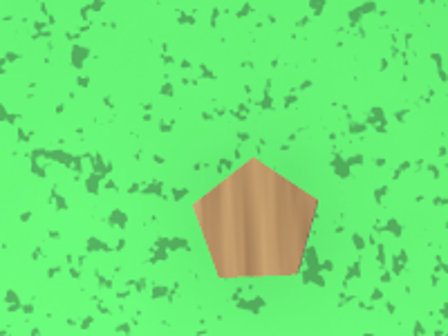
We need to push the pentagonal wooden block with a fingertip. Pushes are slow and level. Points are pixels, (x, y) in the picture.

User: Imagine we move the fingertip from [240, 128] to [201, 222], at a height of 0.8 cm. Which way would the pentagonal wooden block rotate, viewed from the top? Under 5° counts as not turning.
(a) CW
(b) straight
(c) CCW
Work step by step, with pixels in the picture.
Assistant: In the picture, it goes mostly down.
The center of mass is at [257, 223].
The push's line passes left of the center of mass.
Pushing down, left of the center of mass, turns it counterclockwise.
Answer: c
